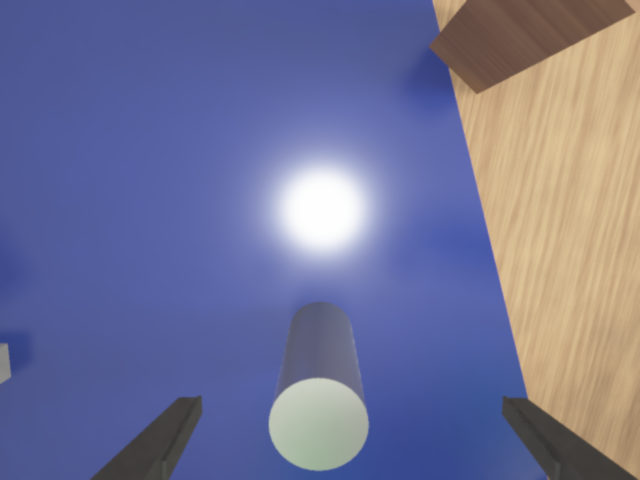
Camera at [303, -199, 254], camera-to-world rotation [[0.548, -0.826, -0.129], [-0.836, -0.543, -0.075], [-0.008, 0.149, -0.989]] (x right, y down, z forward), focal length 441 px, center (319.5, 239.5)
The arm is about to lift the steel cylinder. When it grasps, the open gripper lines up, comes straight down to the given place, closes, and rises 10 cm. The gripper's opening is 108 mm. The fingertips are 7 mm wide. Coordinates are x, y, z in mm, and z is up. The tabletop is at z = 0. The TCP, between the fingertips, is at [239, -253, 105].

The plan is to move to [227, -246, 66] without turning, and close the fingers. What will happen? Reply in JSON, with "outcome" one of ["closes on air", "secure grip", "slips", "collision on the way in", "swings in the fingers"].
{"outcome": "secure grip"}

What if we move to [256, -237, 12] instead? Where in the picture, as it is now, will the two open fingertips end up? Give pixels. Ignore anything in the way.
[239, 280] and [431, 280]

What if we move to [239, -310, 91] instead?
[333, 458] and [601, 459]

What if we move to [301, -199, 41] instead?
[208, 177] and [434, 176]

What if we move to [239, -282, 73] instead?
[280, 401] and [527, 401]

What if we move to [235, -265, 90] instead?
[233, 409] and [504, 409]

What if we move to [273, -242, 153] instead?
[182, 376] and [628, 376]

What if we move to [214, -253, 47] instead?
[208, 383] and [424, 383]

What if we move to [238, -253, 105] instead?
[200, 406] and [500, 407]
